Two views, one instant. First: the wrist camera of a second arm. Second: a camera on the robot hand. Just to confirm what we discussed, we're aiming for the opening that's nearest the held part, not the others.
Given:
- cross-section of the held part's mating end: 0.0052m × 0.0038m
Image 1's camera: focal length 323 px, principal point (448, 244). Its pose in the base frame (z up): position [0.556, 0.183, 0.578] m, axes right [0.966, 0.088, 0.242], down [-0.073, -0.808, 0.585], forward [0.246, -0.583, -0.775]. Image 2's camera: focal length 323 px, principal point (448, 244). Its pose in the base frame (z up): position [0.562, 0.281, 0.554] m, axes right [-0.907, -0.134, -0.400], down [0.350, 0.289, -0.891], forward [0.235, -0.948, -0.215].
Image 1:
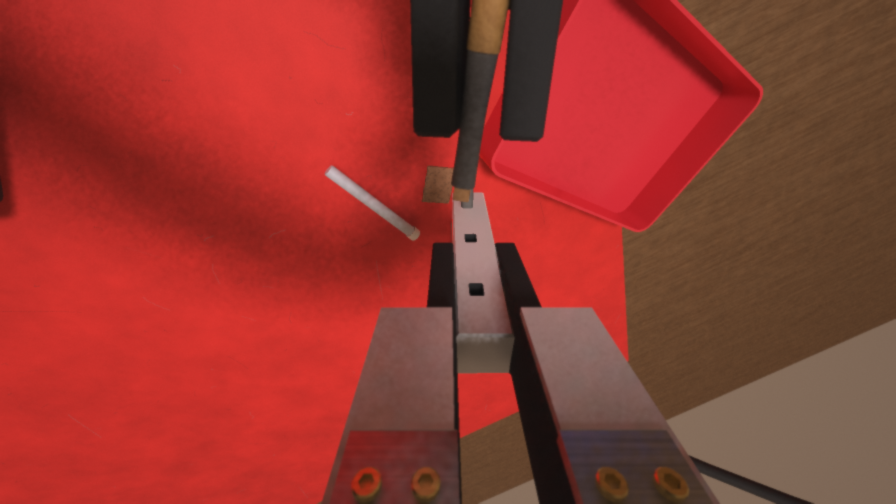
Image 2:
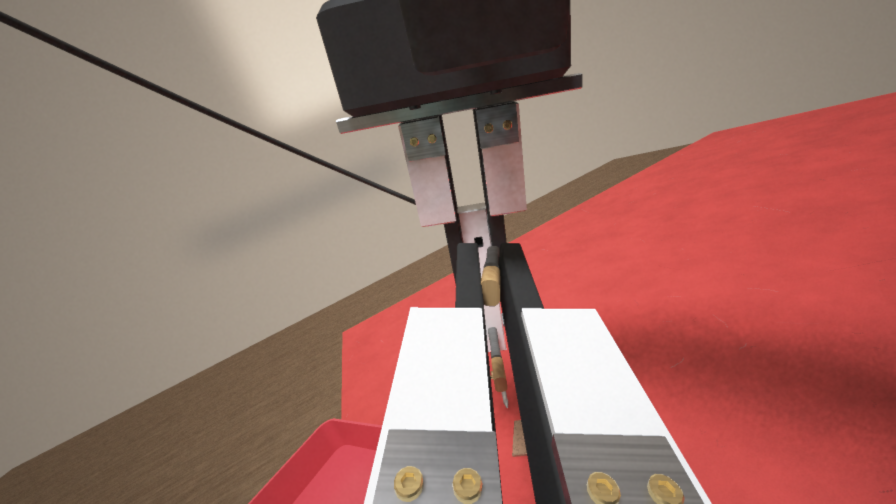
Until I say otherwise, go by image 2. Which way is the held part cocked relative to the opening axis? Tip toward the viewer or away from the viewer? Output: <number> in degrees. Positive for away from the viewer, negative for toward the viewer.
7
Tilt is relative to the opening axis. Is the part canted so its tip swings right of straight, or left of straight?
Right
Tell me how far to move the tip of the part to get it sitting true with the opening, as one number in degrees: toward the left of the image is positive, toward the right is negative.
6°
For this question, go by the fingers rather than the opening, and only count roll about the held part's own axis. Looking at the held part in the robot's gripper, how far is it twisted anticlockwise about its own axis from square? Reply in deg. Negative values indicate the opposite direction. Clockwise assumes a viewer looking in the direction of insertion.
3
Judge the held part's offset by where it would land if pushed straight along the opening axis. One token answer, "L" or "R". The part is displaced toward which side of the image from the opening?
R
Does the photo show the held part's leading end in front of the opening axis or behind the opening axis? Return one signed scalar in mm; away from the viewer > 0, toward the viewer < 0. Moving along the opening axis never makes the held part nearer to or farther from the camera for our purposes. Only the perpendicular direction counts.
-3.0
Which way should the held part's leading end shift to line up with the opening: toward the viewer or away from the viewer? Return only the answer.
away
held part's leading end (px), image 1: (461, 195)
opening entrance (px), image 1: (476, 289)
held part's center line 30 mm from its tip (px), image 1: (483, 50)
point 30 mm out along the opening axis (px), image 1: (482, 199)
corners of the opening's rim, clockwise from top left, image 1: (468, 282), (482, 282), (484, 296), (469, 296)
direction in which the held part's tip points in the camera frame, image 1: [-0.10, 0.76, 0.64]
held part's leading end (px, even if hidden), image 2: (493, 255)
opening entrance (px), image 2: (478, 242)
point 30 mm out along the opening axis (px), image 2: (482, 262)
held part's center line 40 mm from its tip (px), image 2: (490, 287)
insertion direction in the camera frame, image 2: [0.04, -0.30, 0.95]
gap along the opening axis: 32.6 mm
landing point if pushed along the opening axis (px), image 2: (488, 234)
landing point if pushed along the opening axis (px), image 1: (458, 297)
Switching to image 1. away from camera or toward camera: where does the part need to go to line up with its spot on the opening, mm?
away from camera, 3.8 mm
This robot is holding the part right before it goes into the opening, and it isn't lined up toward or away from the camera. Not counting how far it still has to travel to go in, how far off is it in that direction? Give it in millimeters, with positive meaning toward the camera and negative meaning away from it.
+3.8 mm
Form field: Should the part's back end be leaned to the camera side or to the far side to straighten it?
The back end should be leaned 6° to the far side.
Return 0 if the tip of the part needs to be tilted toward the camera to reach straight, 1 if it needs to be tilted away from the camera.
0
